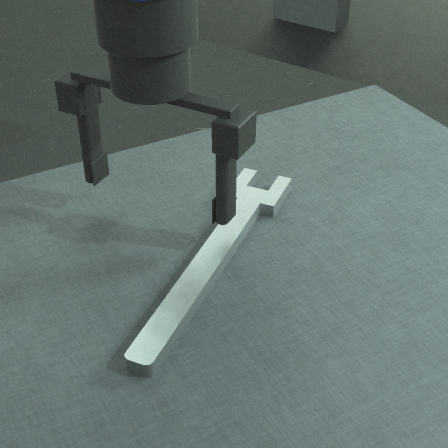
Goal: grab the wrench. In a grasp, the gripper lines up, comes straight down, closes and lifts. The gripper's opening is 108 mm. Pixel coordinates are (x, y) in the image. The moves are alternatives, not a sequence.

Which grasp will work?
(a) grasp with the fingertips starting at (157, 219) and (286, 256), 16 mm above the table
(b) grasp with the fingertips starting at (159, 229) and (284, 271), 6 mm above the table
(b)
